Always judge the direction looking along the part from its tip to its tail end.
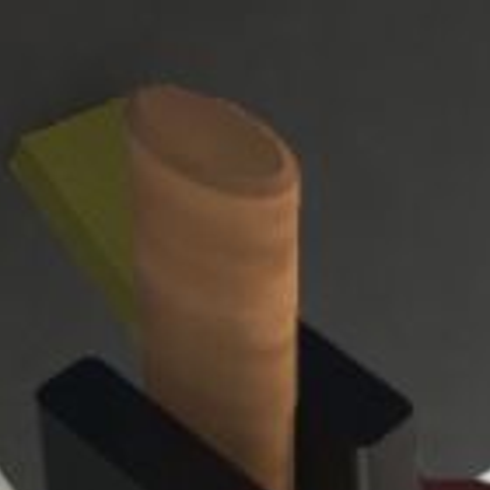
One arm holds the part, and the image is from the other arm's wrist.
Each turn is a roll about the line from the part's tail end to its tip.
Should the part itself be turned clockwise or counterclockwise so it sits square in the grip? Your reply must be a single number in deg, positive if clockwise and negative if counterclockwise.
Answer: 8
